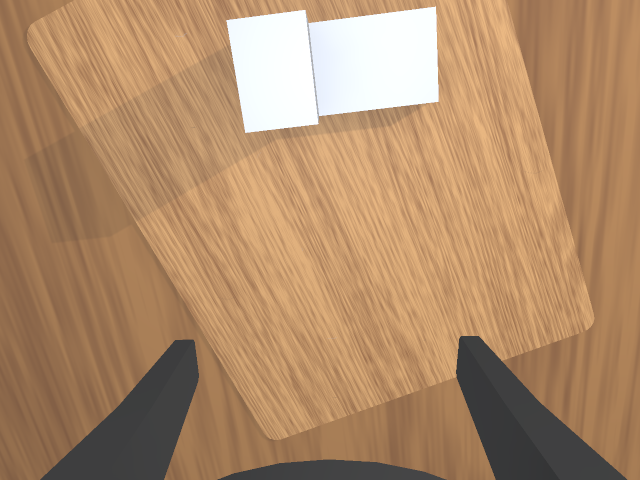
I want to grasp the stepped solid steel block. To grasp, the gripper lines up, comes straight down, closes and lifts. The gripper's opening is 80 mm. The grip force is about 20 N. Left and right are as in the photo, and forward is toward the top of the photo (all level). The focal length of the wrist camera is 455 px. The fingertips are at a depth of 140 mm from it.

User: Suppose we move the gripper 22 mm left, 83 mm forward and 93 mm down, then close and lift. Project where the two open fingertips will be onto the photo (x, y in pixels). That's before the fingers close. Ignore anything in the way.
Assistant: (185, 74) and (367, 71)

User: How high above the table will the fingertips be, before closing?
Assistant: 20 mm

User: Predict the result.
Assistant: It's held firmly, and lifts cleanly.

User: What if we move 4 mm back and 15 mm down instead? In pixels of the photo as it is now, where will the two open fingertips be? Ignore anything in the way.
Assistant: (209, 343) and (444, 340)

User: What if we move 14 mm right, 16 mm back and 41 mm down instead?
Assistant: (262, 333) and (460, 330)
